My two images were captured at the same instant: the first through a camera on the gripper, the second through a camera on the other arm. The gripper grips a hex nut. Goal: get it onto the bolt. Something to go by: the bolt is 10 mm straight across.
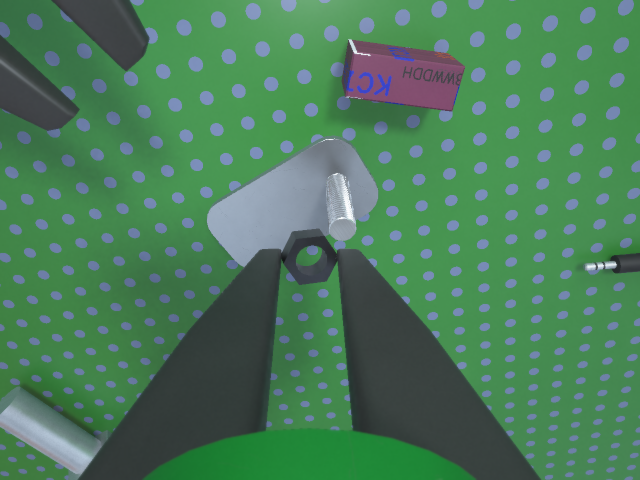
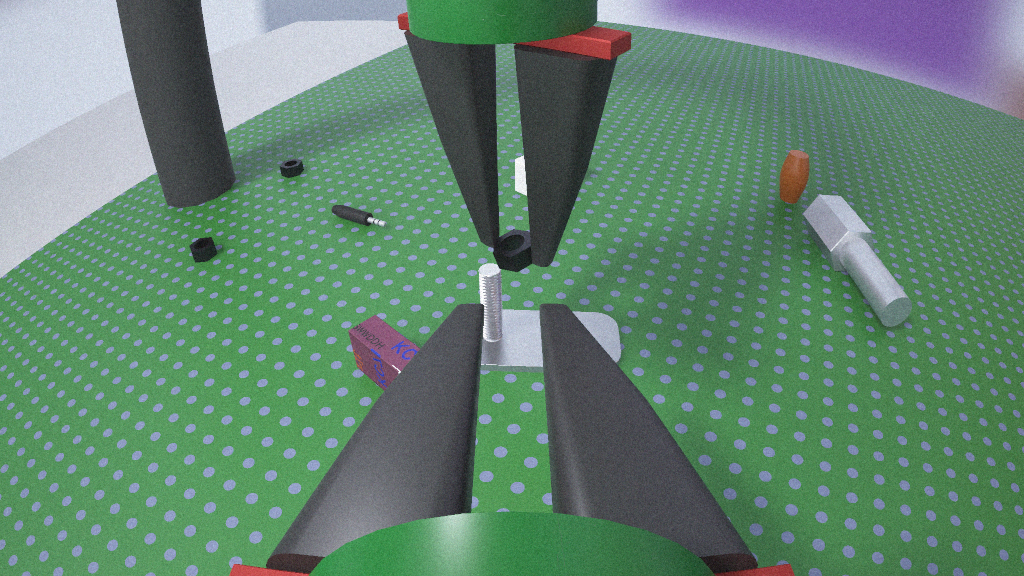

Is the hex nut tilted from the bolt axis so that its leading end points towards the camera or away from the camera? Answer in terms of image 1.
away

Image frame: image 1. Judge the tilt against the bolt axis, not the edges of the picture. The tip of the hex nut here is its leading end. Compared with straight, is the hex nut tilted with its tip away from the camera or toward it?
It's tilted with its tip away from the camera.

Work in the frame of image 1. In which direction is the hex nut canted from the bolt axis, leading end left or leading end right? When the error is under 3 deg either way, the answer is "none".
left

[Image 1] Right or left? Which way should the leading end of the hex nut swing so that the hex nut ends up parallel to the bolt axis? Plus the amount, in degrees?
11 deg right

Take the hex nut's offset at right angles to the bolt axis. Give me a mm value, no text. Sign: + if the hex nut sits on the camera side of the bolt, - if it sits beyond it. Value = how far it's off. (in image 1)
-3

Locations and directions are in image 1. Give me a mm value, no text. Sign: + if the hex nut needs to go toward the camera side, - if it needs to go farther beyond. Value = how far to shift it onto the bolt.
3

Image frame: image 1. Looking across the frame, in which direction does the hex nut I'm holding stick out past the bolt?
To the left.

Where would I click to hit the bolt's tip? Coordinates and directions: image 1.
(342, 229)

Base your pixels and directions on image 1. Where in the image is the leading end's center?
(307, 251)

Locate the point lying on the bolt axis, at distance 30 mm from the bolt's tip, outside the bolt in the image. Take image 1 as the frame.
(348, 281)

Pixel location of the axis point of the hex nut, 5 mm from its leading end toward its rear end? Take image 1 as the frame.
(309, 257)

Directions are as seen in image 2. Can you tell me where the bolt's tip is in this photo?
(489, 269)

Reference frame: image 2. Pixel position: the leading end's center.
(518, 258)

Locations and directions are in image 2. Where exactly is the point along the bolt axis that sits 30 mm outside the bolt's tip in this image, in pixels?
(487, 208)

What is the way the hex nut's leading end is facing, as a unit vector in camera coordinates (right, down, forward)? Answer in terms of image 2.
[0.29, 0.71, 0.64]

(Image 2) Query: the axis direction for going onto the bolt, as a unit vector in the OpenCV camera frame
[0.01, 0.80, 0.60]

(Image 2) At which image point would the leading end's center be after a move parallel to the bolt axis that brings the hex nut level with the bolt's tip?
(518, 274)

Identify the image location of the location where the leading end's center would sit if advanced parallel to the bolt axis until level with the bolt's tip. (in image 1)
(307, 238)

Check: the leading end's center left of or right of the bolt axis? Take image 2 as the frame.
right
